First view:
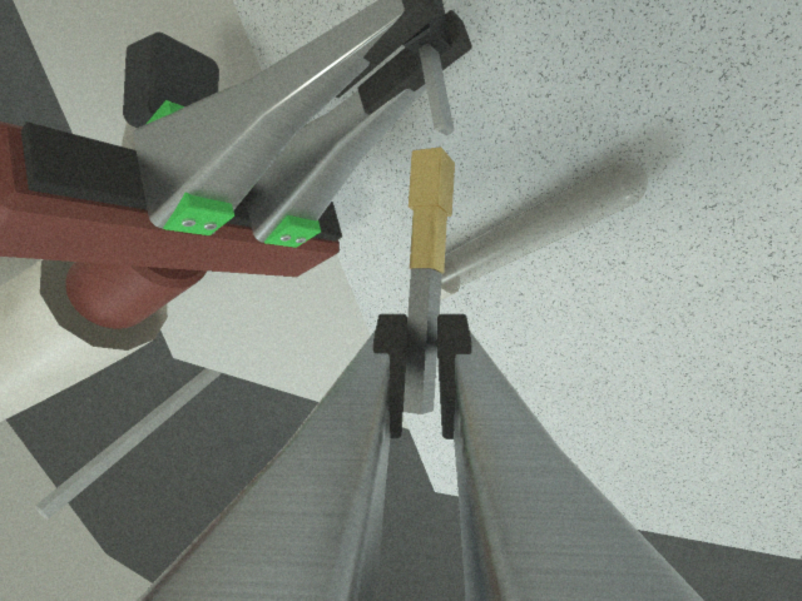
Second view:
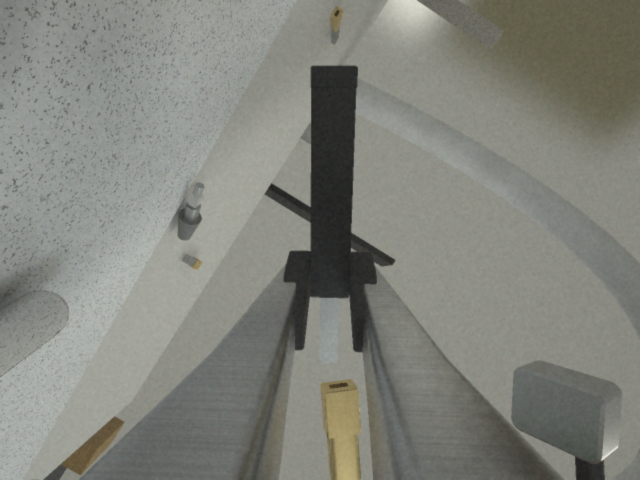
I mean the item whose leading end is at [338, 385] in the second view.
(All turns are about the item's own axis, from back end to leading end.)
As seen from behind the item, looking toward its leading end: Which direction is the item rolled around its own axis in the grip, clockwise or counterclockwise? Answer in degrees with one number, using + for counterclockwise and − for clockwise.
21.9

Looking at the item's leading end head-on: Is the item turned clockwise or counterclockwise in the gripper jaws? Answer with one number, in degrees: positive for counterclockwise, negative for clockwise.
-21.9

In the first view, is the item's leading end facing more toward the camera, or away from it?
away

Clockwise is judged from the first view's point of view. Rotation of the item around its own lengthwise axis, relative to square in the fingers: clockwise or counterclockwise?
counterclockwise
